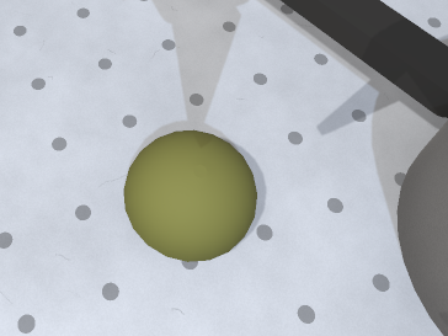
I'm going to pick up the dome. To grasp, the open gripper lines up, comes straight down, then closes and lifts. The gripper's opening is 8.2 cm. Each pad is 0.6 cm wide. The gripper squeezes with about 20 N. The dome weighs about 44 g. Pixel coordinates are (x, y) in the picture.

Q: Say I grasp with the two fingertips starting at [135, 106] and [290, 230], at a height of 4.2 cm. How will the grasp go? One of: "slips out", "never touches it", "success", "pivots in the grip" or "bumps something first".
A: never touches it
